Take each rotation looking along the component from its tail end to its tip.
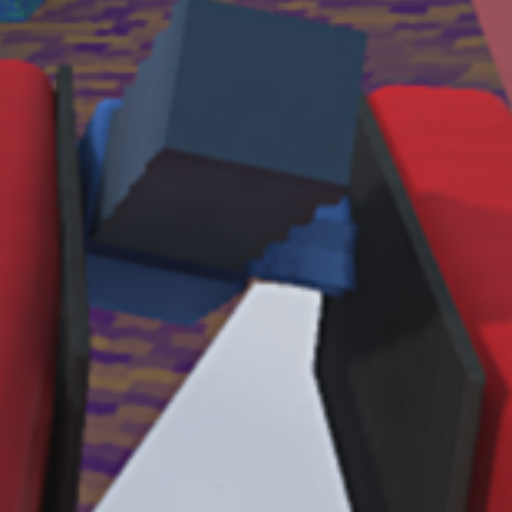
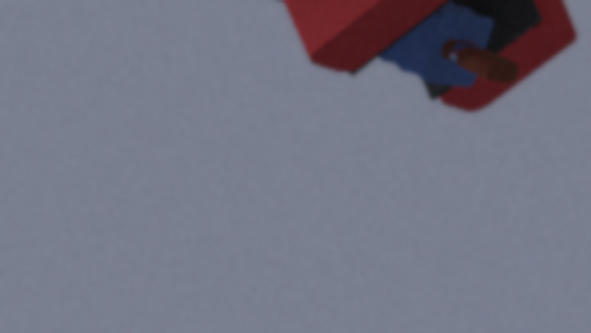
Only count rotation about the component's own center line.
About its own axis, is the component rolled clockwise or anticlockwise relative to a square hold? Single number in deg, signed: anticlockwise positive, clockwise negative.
-8

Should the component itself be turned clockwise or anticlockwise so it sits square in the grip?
anticlockwise
